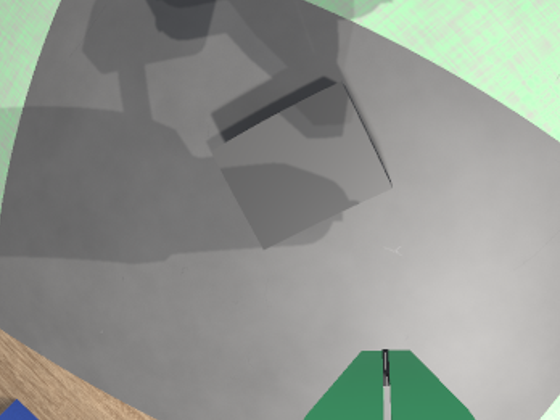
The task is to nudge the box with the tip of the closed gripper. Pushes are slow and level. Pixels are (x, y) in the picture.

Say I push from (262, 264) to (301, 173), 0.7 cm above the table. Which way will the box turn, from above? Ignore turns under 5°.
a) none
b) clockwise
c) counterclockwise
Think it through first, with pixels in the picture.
In the picture, it goes mostly up.
The center of mass is at (304, 164).
The push's line passes through the center of mass.
Pushing up, through the center of mass, slides it with almost no turn.
Answer: a
